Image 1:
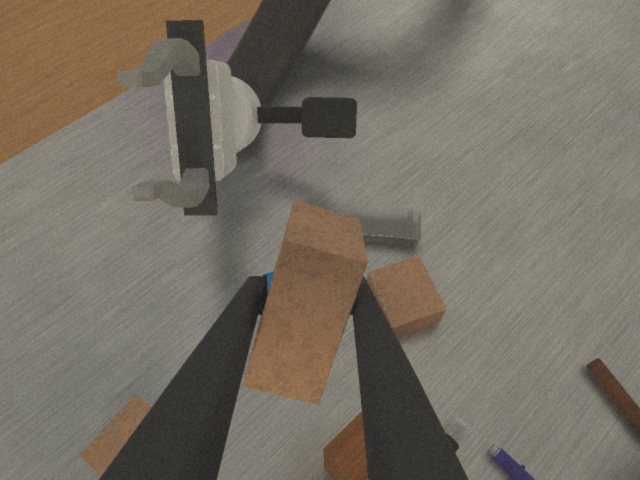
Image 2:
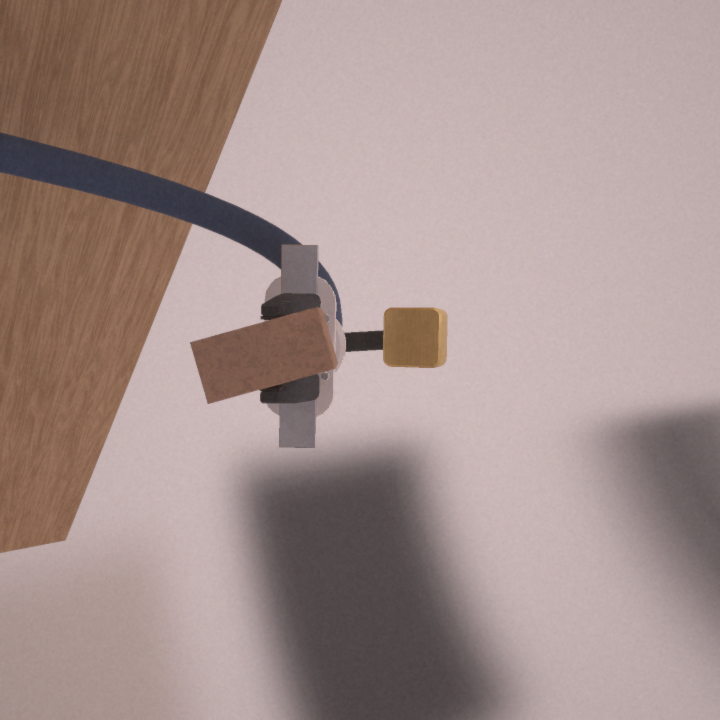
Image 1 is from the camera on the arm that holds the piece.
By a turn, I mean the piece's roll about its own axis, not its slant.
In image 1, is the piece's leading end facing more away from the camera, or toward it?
away

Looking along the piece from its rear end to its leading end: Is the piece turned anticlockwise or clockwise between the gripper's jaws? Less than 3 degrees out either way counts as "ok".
clockwise

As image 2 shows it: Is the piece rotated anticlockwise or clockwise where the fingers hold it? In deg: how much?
anticlockwise, 17 degrees
